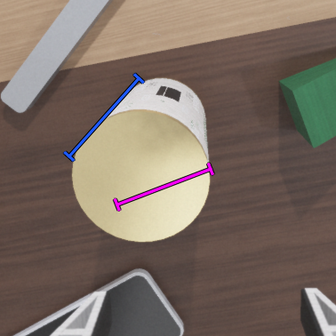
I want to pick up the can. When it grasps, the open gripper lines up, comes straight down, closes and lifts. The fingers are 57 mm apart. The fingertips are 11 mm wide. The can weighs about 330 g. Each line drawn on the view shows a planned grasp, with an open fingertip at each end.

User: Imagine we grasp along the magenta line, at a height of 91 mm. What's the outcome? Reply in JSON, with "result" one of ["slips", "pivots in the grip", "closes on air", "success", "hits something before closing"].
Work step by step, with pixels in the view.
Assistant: Open fingertips: (117, 204) and (210, 168)
Way in: a finger hits the can at (209, 181).
Answer: {"result": "hits something before closing"}
